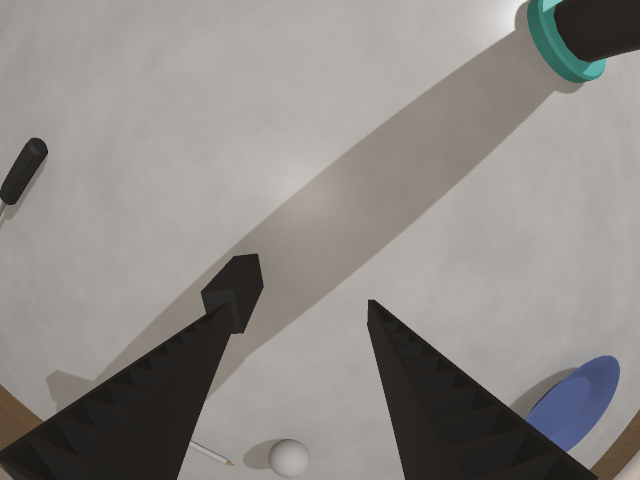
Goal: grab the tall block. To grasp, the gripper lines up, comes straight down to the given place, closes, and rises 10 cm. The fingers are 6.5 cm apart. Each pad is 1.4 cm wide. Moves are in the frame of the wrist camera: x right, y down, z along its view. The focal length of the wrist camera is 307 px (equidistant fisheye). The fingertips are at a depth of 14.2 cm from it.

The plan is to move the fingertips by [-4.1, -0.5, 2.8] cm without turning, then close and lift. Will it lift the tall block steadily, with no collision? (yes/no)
yes

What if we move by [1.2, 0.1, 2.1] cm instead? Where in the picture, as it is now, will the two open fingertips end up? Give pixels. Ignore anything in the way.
[264, 307] and [384, 304]

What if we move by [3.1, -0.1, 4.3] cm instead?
[301, 298] and [406, 294]

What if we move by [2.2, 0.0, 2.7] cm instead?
[283, 304] and [398, 300]

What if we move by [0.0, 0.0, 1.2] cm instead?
[237, 309] and [363, 307]
